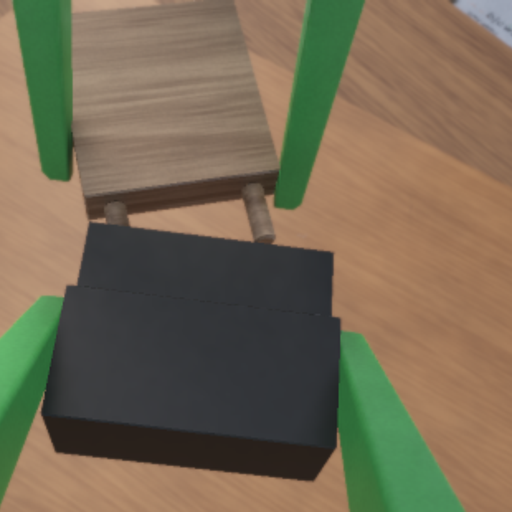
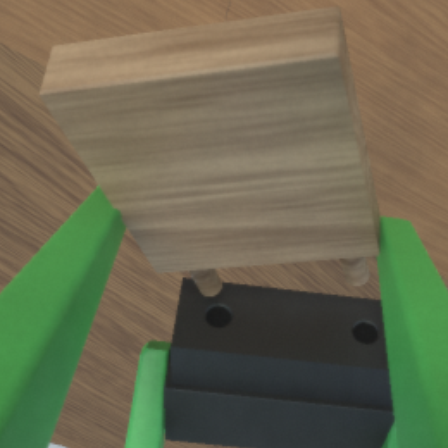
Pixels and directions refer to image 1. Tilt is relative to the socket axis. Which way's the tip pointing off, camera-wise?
Away from the camera.
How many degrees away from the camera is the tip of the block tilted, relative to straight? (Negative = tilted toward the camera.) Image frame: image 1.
5.1°
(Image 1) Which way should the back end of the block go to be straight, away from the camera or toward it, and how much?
Away from the camera, 5.1 degrees.
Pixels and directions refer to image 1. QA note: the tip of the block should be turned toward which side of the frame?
Left
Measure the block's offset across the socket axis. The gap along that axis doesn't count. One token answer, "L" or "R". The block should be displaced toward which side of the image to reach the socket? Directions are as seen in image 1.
R
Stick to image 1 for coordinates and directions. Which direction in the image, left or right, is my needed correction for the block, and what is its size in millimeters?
Right, 2.8 mm
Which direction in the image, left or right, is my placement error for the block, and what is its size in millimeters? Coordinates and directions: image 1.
Left, 2.8 mm
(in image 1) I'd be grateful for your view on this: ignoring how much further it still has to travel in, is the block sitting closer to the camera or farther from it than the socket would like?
farther
